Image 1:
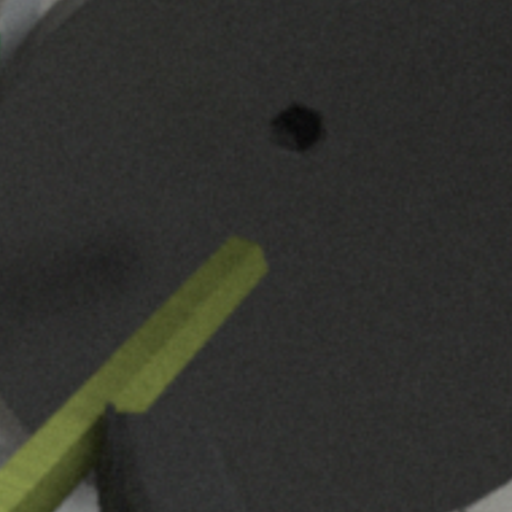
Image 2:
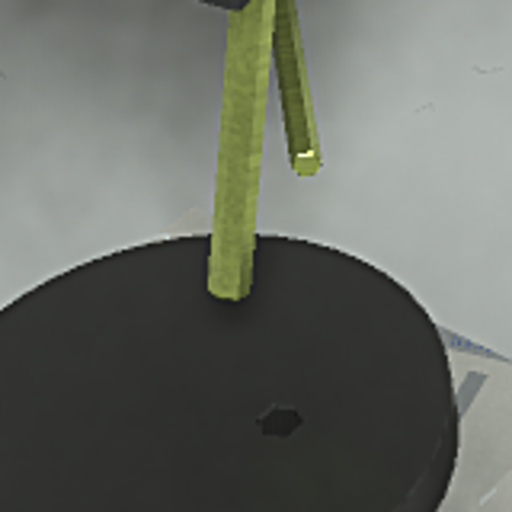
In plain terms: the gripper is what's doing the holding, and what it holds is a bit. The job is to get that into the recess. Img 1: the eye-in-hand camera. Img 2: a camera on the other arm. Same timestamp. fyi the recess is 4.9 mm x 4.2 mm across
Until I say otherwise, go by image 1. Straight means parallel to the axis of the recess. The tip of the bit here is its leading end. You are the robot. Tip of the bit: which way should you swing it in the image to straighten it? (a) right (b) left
b
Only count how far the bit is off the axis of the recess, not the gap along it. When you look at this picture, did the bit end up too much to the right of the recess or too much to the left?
left
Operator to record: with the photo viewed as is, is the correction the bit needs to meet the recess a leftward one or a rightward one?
Rightward
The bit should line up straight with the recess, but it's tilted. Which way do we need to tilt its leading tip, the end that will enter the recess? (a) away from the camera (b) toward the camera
b
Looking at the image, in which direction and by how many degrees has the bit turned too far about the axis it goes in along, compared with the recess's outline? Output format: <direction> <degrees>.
counterclockwise 11.9
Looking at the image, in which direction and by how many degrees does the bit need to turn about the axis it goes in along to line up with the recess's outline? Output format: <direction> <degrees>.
clockwise 11.9
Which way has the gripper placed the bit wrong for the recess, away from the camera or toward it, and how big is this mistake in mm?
Away from the camera, 4 mm.
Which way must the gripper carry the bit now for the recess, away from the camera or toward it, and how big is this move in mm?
Toward the camera, 4 mm.
